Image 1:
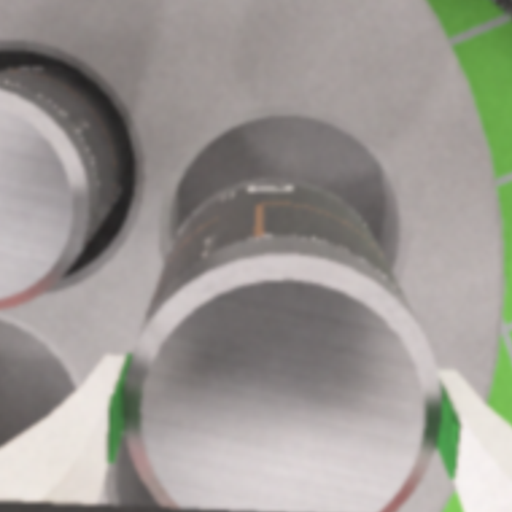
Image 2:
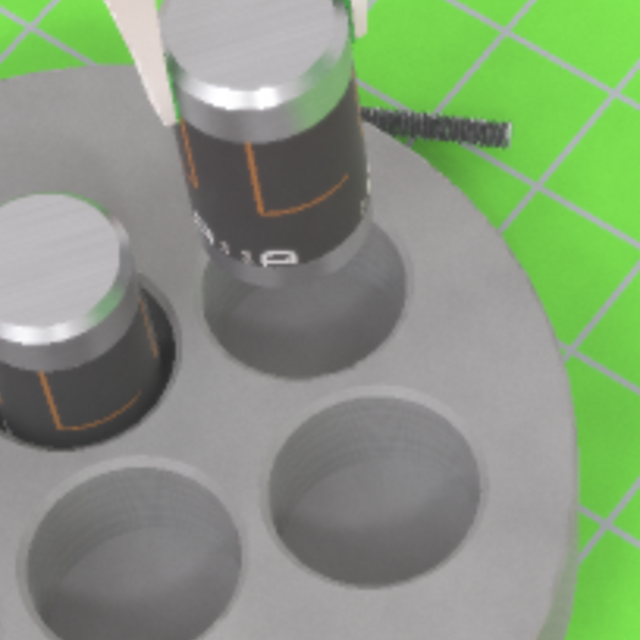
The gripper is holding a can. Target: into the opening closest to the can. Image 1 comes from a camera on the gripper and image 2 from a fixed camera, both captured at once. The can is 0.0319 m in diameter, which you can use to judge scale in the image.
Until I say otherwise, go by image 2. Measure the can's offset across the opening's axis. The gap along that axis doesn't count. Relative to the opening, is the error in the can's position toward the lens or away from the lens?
Toward the lens

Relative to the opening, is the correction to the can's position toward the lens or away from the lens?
Away from the lens

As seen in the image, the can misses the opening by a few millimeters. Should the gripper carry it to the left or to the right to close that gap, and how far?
To the right, 1.2 mm
